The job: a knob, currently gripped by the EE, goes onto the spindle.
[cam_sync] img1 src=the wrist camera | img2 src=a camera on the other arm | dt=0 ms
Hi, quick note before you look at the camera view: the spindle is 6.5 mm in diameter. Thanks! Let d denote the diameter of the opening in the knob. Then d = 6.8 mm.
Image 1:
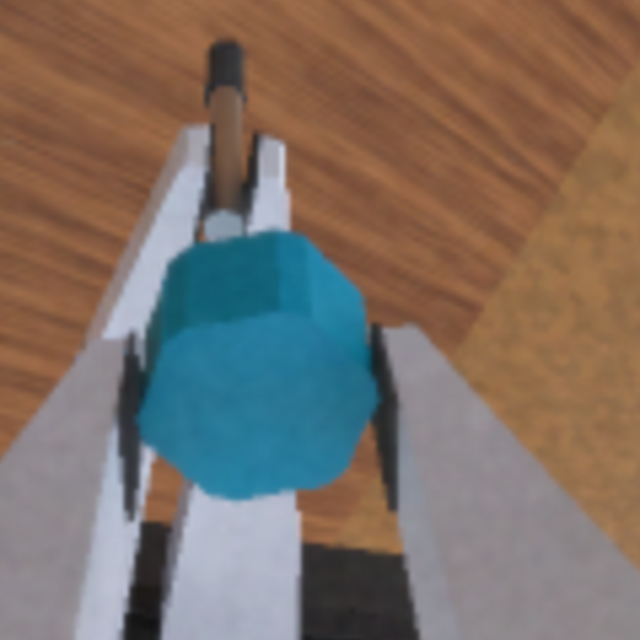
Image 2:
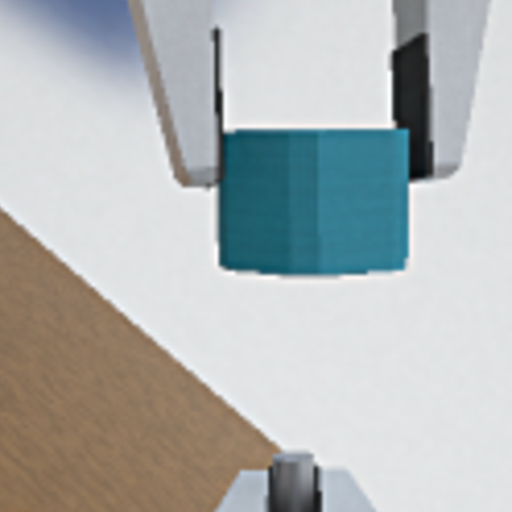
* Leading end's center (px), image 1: (254, 322)
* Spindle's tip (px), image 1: (223, 229)
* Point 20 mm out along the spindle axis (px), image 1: (223, 286)
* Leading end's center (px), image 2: (315, 262)
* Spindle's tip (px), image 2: (293, 456)
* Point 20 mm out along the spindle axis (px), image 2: (289, 331)
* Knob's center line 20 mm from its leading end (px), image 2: (315, 134)
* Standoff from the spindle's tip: 3.1 cm
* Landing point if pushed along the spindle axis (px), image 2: (320, 454)
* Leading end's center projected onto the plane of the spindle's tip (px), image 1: (251, 230)

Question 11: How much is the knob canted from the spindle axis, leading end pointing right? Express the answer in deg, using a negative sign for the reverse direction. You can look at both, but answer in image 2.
-1

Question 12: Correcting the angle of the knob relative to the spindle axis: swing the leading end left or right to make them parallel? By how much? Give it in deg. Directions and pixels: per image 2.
Right, 1°

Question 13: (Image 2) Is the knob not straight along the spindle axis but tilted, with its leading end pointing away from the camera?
Yes

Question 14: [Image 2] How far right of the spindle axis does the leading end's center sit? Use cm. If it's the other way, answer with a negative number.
0.4
